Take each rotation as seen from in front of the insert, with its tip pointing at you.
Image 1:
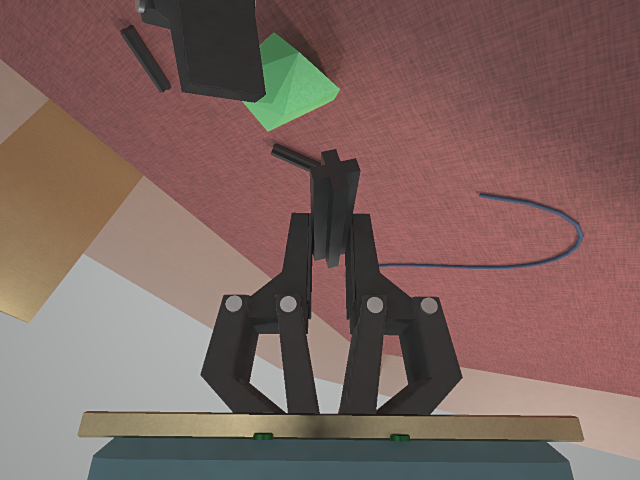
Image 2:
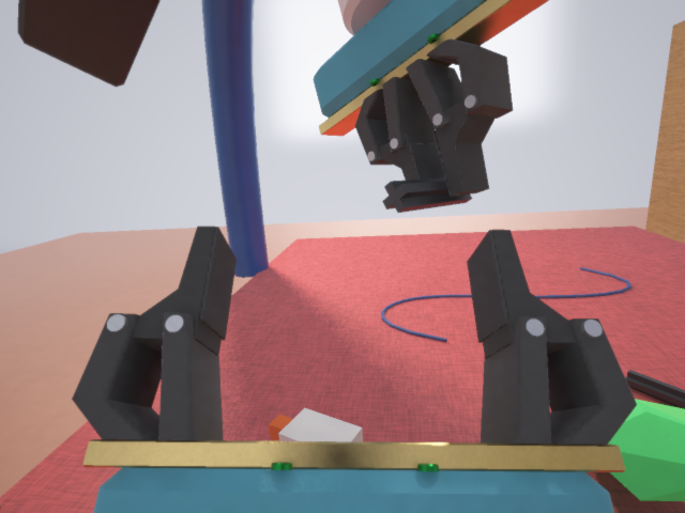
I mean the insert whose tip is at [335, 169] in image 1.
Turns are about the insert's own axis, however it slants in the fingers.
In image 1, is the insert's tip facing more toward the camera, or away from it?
toward
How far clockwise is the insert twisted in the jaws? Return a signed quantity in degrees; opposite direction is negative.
-15.1
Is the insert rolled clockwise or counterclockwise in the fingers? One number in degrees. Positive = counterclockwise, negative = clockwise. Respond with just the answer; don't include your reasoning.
15.1
